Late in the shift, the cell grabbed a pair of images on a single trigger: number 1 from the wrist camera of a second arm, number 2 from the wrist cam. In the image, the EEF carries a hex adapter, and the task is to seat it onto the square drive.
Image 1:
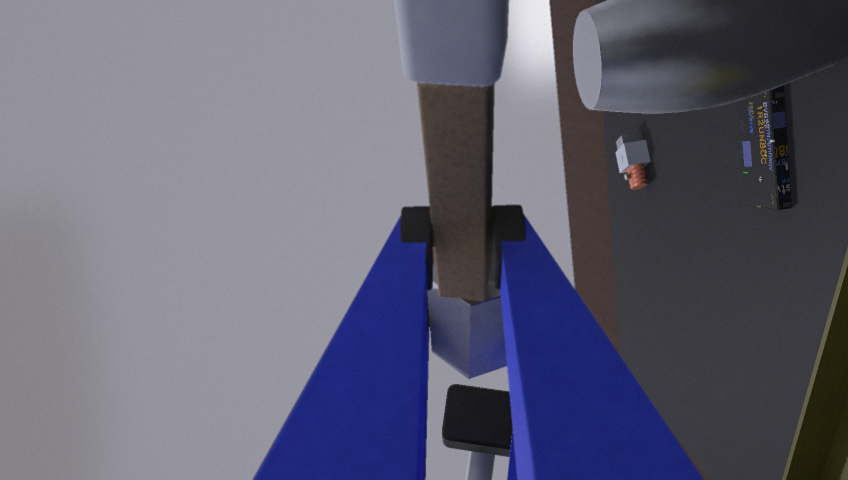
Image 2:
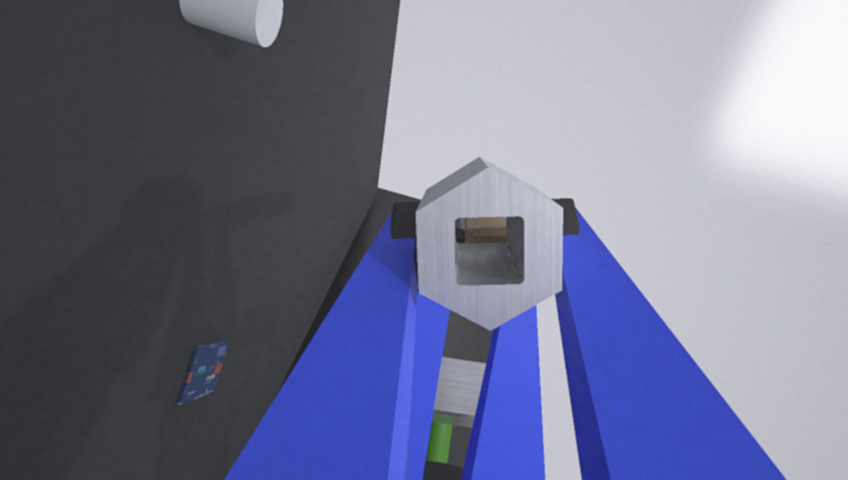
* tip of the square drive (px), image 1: [465, 283]
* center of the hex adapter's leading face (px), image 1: [478, 261]
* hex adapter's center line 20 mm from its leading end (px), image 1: [476, 302]
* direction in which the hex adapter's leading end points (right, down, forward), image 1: [-0.03, -0.66, -0.75]
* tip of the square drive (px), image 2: [489, 252]
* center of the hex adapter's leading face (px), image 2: [480, 218]
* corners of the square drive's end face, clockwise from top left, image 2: [469, 233], [509, 232], [510, 271], [470, 272]
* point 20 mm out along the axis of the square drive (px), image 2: [492, 266]
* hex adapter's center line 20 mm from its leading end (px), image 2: [484, 231]
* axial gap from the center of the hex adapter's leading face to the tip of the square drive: 1.7 mm
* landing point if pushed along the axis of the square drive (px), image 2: [480, 217]
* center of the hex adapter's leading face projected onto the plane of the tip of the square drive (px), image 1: [478, 257]

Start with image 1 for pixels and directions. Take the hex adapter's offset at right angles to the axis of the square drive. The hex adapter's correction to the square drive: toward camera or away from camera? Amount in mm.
Toward camera, 8.8 mm.

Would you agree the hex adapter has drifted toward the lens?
No

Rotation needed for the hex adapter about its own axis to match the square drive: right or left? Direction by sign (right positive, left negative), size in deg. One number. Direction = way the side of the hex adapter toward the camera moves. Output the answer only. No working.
0

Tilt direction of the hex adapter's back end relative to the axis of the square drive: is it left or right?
left

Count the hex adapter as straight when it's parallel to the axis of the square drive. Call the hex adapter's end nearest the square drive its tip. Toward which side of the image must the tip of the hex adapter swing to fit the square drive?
Left

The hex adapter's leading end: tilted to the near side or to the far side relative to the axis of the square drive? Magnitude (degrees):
3° to the far side

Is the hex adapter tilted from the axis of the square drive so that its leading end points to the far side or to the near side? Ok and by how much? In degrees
3° to the far side
